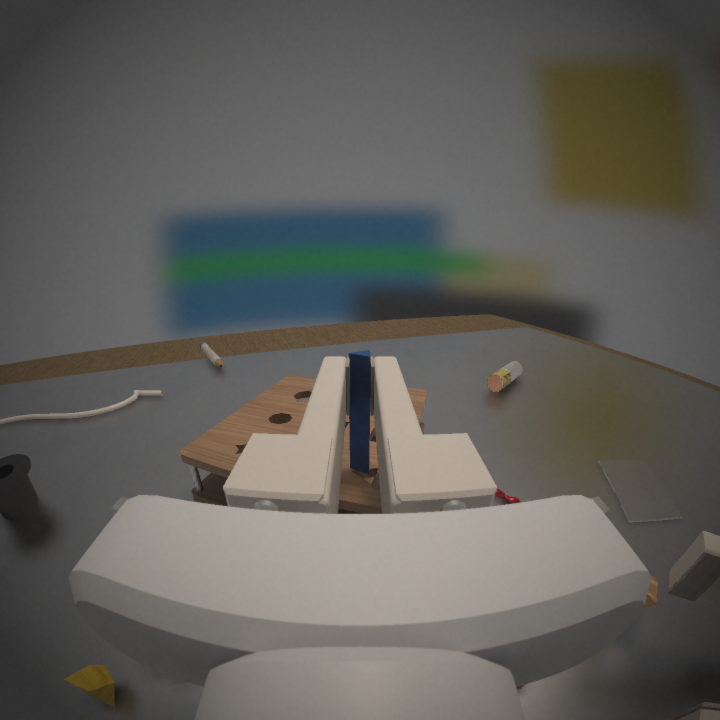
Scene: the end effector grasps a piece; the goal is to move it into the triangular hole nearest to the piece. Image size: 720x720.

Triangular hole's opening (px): (367, 473)
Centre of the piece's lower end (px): (362, 468)
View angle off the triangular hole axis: 53°
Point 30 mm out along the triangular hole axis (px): (368, 423)
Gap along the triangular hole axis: 0.1 mm
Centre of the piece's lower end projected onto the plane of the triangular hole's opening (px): (362, 468)
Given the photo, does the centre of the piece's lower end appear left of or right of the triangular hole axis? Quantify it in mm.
2.5 mm left
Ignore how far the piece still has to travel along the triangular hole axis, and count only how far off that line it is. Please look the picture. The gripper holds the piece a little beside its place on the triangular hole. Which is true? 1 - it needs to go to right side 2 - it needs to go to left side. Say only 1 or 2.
1
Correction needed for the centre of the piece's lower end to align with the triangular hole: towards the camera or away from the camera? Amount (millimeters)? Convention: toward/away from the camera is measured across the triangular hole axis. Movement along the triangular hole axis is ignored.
4.9 mm towards
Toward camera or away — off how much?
4.9 mm away from the camera.
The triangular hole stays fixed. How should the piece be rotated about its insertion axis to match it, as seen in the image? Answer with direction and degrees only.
clockwise 17 degrees
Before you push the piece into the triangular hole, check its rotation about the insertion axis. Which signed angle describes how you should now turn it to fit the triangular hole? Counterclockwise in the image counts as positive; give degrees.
-17°
